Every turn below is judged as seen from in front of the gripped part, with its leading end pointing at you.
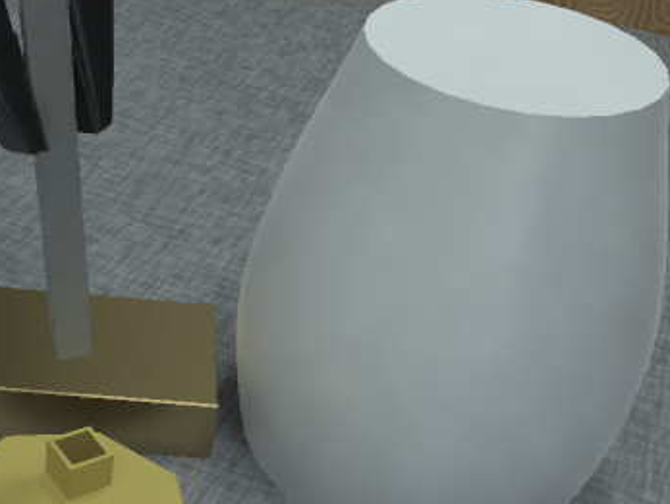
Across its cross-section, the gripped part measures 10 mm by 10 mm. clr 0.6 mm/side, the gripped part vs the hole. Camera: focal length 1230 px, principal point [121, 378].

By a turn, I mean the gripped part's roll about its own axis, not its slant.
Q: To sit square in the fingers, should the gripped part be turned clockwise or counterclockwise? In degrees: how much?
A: clockwise, 20°

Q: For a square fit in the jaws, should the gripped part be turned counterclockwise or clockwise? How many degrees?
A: clockwise, 20°
